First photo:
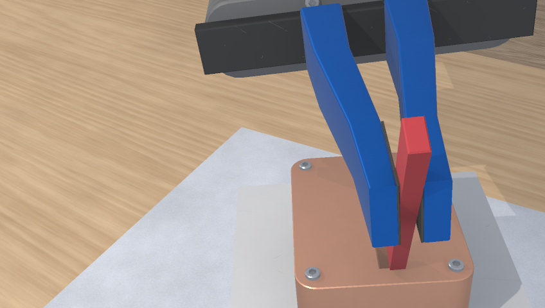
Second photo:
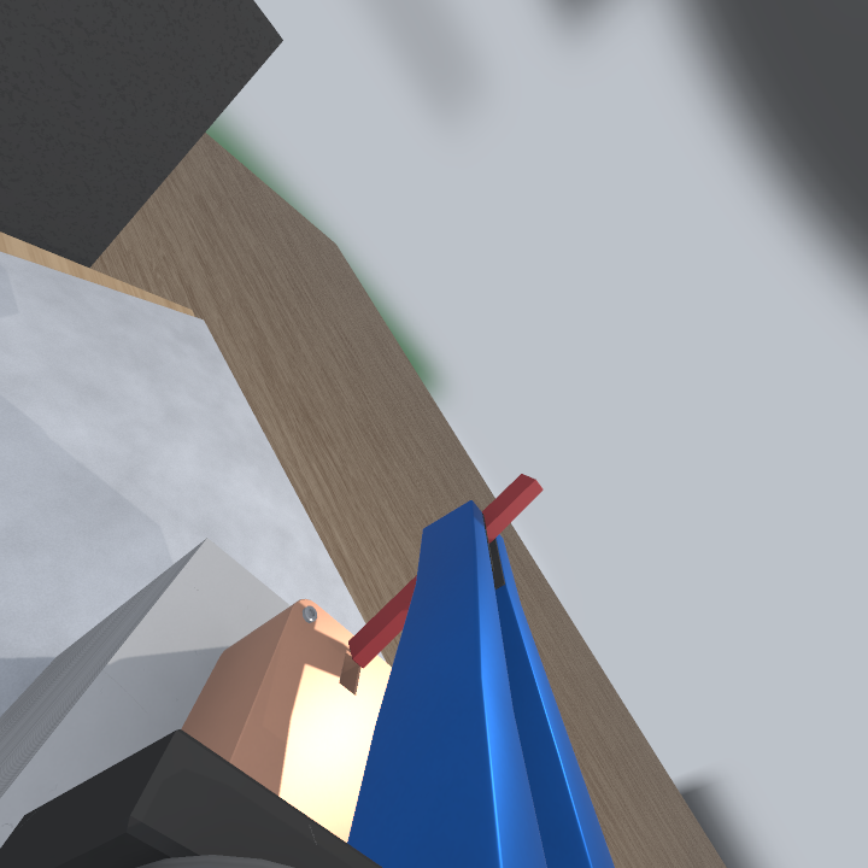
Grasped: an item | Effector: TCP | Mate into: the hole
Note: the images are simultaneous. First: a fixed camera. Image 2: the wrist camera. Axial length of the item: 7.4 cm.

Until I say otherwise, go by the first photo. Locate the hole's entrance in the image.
(387, 255)
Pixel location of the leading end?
(395, 256)
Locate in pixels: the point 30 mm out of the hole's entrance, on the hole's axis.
(389, 179)
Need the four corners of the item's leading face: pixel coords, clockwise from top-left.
(385, 244), (401, 242), (405, 269), (389, 270)
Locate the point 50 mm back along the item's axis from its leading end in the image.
(407, 185)
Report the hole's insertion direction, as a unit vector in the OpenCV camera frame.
[0.08, 0.81, 0.59]
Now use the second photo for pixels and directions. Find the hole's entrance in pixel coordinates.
(351, 672)
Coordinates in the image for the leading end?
(354, 655)
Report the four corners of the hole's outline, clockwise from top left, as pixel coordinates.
(347, 651), (360, 662), (355, 693), (340, 682)
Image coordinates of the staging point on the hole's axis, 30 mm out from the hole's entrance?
(432, 624)
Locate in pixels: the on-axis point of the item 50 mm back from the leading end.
(478, 534)
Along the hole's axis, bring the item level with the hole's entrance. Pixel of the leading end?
(348, 659)
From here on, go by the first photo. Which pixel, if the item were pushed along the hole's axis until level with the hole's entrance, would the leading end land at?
(395, 262)
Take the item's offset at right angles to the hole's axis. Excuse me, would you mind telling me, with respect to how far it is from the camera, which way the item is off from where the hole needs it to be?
Too near the camera
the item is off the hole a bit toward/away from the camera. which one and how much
toward, 2.6 mm
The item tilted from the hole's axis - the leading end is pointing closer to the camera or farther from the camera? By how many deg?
farther, 25 degrees
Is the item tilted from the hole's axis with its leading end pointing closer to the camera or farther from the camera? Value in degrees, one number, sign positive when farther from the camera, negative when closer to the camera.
25
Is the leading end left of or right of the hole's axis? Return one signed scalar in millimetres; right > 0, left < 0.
2.4
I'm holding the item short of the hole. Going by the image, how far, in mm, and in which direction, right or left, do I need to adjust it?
2.4 mm, left
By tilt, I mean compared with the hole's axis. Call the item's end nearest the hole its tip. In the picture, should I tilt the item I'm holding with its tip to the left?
No
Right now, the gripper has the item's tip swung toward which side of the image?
Left
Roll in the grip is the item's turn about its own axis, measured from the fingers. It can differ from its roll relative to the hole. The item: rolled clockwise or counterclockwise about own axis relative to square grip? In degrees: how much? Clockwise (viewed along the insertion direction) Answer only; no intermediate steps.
0 degrees
